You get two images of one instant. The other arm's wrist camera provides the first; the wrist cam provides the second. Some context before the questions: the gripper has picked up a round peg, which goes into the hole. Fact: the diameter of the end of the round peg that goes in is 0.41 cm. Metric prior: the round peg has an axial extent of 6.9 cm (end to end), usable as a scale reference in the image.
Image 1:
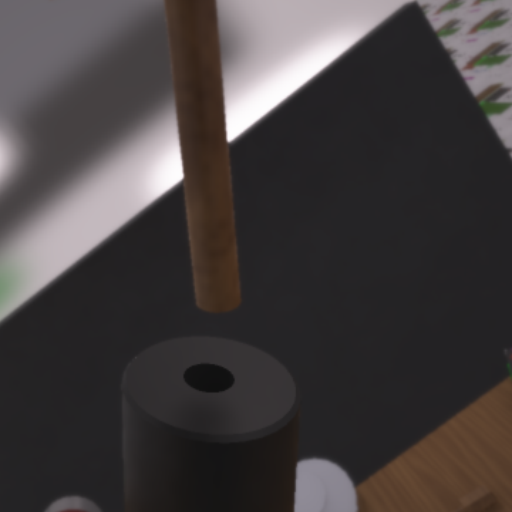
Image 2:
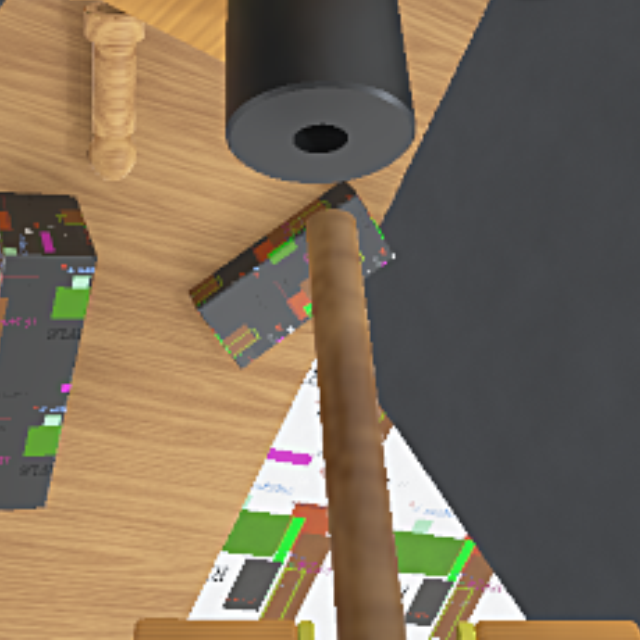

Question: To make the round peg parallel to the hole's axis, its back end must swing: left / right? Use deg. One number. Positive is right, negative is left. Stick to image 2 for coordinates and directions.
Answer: -1

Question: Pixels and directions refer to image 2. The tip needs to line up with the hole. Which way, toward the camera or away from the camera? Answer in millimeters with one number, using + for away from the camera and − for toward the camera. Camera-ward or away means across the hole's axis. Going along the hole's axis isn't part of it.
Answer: -1.7

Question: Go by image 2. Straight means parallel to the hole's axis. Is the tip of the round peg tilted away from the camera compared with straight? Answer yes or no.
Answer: yes

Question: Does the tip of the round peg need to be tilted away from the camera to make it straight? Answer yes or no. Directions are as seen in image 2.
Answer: no
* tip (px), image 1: [218, 300]
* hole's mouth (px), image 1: [208, 377]
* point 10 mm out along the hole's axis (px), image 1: [210, 276]
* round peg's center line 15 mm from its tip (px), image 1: [203, 144]
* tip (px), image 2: [330, 223]
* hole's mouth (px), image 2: [320, 139]
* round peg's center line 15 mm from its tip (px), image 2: [348, 407]
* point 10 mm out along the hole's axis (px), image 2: [328, 249]
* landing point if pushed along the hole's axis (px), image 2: [325, 149]
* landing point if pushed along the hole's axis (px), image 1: [216, 369]
